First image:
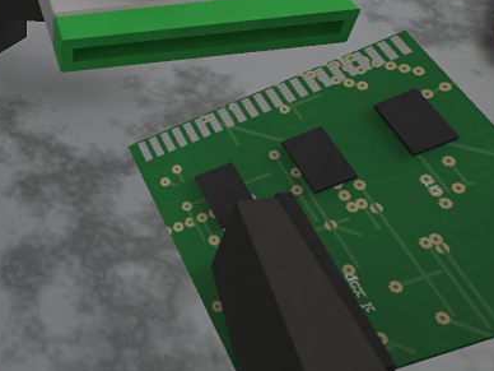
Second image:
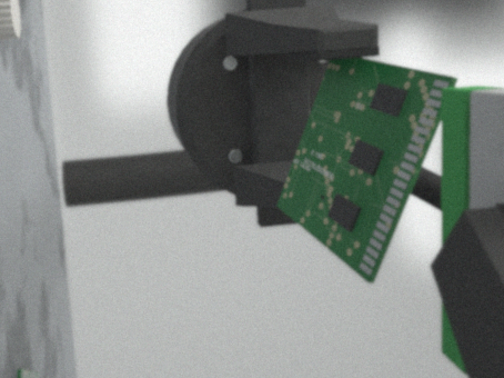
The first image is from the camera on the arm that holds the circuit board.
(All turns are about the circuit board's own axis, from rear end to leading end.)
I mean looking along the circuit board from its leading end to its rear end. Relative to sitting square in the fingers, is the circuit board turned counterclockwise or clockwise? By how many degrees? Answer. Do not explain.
Clockwise, 20°
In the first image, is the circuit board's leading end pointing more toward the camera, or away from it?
Away
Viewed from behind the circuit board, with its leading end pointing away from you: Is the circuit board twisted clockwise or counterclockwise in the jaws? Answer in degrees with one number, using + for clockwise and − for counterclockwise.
-20
